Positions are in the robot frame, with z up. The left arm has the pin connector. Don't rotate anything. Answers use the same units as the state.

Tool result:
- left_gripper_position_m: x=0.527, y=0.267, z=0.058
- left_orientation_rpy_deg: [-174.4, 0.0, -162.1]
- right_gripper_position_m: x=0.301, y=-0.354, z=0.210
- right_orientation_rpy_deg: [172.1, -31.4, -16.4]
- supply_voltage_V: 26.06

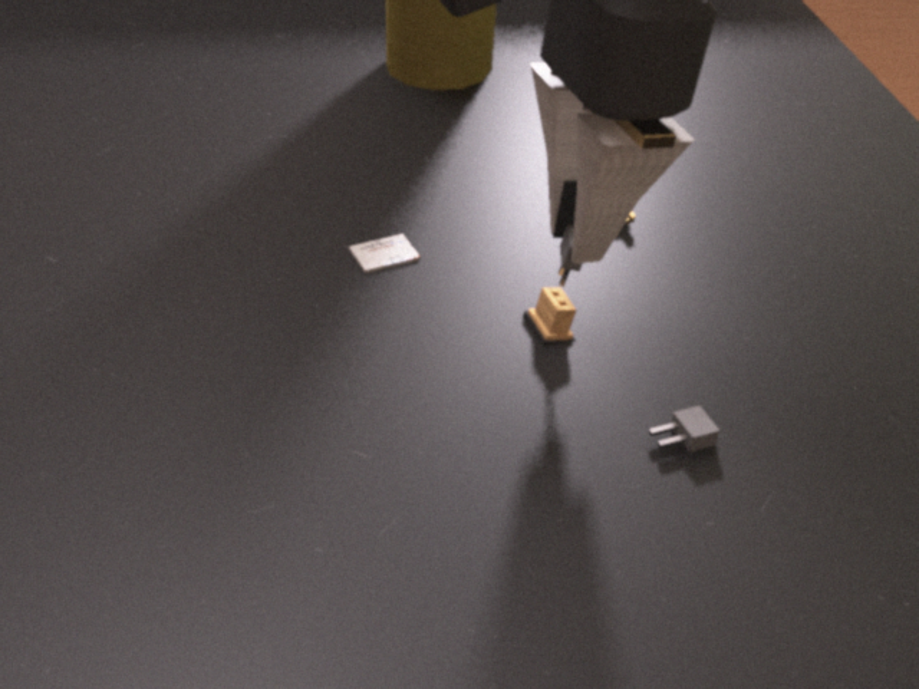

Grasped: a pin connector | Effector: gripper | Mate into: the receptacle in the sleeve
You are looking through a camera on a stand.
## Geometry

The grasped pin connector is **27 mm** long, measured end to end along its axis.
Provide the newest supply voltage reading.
26.06 V
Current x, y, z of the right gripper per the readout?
x=0.301, y=-0.354, z=0.210
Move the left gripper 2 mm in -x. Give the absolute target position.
x=0.525, y=0.267, z=0.058
